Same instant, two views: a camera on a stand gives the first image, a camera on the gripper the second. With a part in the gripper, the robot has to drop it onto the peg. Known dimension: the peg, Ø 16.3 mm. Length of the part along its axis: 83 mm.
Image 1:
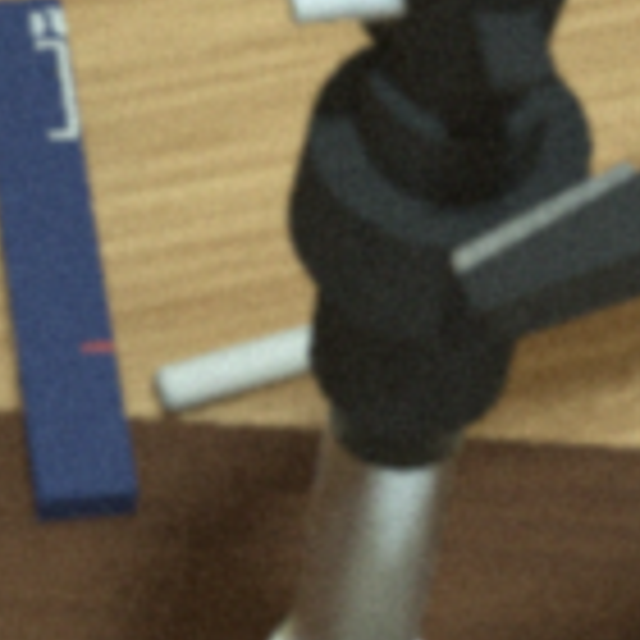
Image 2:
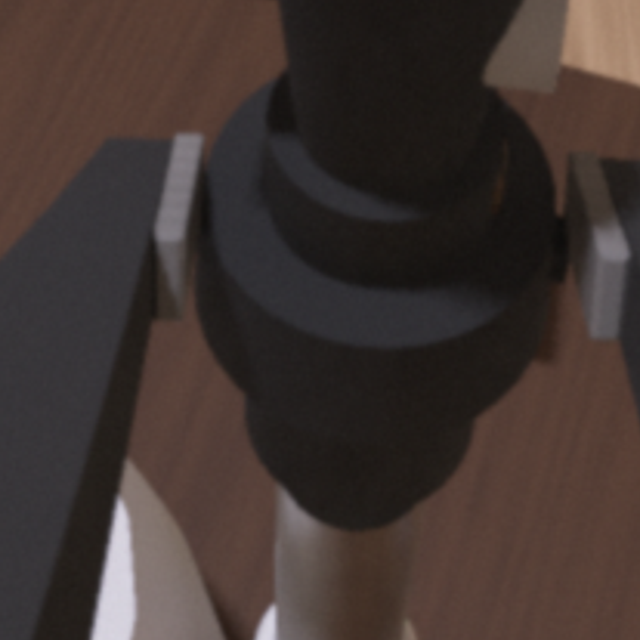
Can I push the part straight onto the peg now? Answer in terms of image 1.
Yes. It's lined up and straight, so slide it straight on.
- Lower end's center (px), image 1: (408, 357)
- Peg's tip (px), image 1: (396, 414)
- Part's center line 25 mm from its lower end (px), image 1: (435, 219)
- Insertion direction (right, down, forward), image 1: [-0.03, 0.55, 0.83]
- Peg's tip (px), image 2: (354, 457)
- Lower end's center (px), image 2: (359, 408)
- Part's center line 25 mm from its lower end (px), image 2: (371, 277)
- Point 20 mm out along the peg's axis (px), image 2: (363, 365)
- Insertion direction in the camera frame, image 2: [-0.02, 0.62, 0.78]
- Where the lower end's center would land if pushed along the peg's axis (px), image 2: (354, 458)
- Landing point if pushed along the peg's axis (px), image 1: (397, 414)
